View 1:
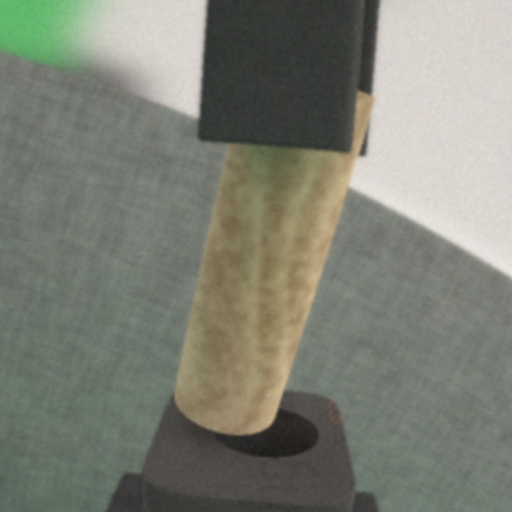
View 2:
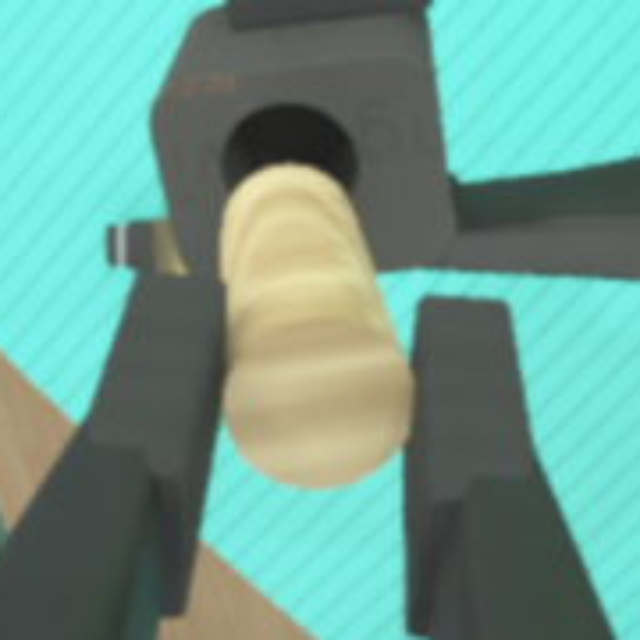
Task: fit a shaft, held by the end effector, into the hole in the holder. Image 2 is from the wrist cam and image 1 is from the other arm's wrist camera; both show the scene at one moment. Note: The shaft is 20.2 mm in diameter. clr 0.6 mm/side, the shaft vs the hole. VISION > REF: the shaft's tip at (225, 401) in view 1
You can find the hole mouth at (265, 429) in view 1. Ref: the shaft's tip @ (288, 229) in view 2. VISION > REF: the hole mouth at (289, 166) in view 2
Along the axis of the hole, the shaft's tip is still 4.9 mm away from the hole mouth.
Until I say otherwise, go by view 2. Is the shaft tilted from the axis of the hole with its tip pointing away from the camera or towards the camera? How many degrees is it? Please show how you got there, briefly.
Tip at (288, 229)
50 mm back along its center line: (311, 360)
If it were straight, that would be at (260, 432)
The difference has a component of 71.9 px towards the camera
At about 6.88 px/mm, that's 71.9 / 6.88 = 10.5 mm
Its rear end leans asin(10.5 / 50) = 12° that way, so its tip points away from the camera
Answer: 12° away
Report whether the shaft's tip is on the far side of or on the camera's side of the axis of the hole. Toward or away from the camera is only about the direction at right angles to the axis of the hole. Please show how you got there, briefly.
View 2: tip at (288, 229), hole at (289, 166)
View 1: tip at (225, 401), hole at (265, 429)
Let g be the gap along the axis, d the offset away from view 2's camera, and s the offset to the right in view 2
s ≈ 1.3 mm
In view 2 it looks 9.6 mm out along the axis: 0.44 g + 0.9 d - 0.01 s = 9.6
In view 1 it looks 4.8 mm out along the axis: 0.88 g + 0.12 d - 0.45 s = 4.8
Solving: g = 5.0 mm, d = 8.2 mm
Answer: Far side
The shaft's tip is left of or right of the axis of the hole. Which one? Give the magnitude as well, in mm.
1.3 mm right
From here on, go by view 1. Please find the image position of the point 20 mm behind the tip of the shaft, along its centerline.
(249, 311)
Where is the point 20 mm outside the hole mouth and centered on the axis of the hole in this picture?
(274, 333)
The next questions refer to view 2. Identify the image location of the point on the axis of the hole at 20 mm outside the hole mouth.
(280, 228)
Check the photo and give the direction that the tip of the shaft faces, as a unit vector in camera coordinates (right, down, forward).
[-0.08, -0.23, 0.97]
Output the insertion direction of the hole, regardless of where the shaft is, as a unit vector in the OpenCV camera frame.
[0.04, -0.41, 0.91]
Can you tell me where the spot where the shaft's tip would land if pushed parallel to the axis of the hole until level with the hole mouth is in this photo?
(291, 214)
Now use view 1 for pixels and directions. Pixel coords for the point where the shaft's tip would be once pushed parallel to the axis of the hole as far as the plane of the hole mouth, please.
(224, 423)
